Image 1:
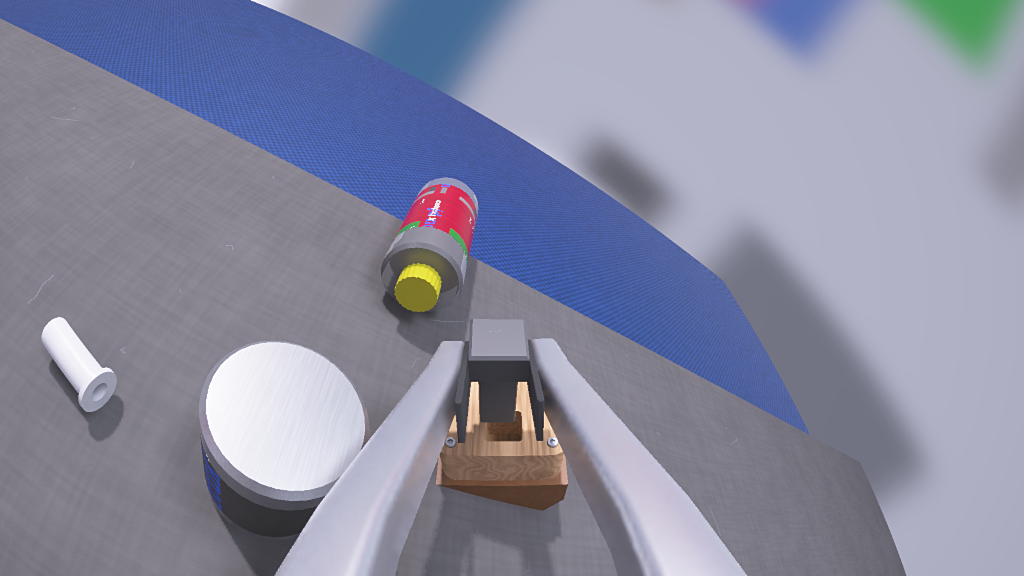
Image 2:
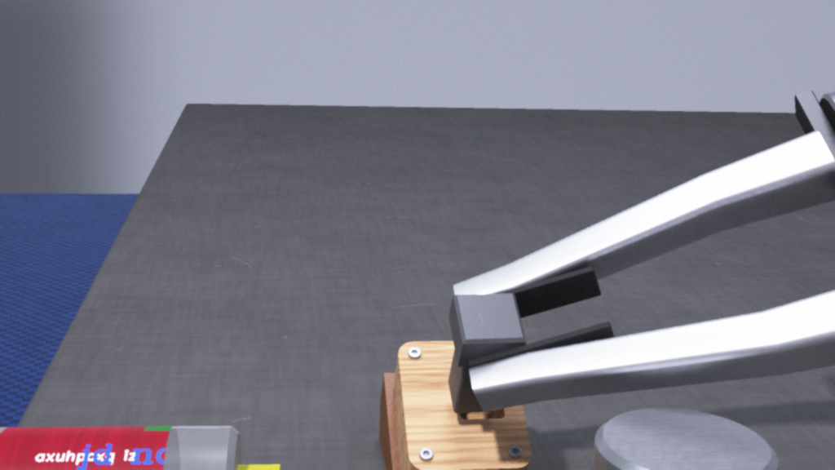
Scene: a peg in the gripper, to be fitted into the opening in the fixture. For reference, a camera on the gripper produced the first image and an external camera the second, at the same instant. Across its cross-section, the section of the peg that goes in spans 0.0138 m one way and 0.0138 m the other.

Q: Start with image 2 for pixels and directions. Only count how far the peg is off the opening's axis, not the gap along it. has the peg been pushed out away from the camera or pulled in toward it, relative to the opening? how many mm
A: pulled in toward the camera, 3.8 mm

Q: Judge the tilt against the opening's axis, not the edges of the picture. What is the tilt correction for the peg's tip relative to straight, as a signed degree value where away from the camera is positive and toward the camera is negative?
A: +2°

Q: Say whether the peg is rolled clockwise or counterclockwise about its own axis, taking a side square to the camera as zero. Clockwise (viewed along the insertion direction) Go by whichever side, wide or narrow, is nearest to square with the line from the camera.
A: Counterclockwise
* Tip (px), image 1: (496, 408)
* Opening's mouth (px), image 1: (503, 425)
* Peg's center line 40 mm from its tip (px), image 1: (498, 336)
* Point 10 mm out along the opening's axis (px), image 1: (503, 411)
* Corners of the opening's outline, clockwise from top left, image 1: (485, 410), (521, 410), (522, 441), (484, 441)
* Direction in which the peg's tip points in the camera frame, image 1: [-0.04, 0.79, 0.61]
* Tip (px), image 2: (471, 395)
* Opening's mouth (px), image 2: (480, 399)
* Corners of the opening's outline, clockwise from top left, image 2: (455, 381), (498, 380), (505, 418), (460, 419)
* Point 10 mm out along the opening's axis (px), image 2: (484, 382)
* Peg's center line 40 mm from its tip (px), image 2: (489, 316)
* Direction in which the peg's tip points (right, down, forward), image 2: [-0.10, 0.70, 0.71]
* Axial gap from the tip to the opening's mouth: 6.6 mm
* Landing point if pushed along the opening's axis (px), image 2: (468, 406)
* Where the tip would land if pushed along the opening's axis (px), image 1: (497, 417)
